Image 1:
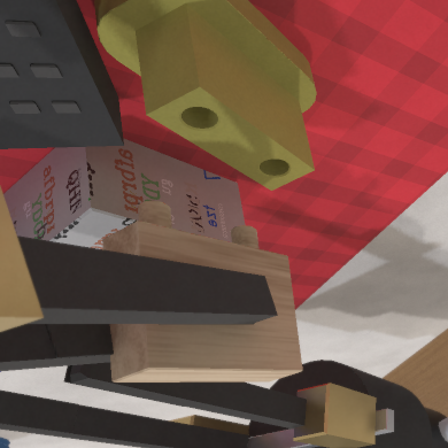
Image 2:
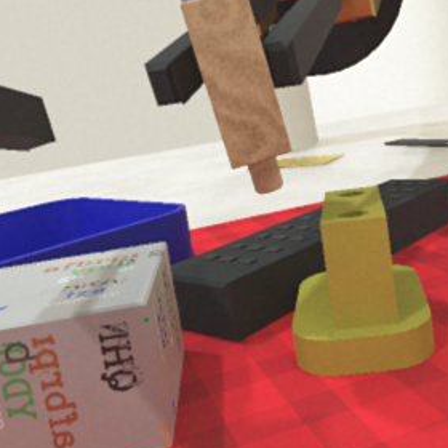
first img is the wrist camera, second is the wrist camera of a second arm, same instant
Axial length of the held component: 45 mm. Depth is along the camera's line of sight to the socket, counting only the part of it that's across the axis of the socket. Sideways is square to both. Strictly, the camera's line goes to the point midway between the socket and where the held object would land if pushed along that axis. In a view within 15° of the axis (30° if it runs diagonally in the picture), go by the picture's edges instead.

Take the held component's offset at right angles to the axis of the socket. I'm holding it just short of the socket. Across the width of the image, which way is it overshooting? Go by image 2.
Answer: To the left.
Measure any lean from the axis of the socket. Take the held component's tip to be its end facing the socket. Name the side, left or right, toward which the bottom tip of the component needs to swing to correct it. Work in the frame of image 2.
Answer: left
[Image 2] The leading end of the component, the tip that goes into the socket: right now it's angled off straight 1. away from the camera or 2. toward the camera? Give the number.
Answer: 1
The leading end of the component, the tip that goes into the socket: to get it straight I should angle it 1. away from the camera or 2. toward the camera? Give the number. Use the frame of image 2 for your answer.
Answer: 2
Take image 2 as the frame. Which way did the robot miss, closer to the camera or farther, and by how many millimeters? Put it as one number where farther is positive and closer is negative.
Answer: -4.9 mm
